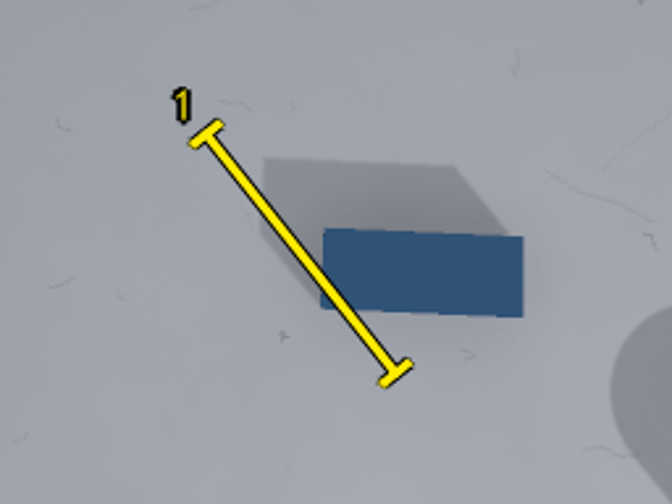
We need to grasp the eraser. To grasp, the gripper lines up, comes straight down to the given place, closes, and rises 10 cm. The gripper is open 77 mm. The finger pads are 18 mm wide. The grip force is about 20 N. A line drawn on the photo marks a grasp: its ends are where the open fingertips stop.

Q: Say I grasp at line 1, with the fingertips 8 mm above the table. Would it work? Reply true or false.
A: false
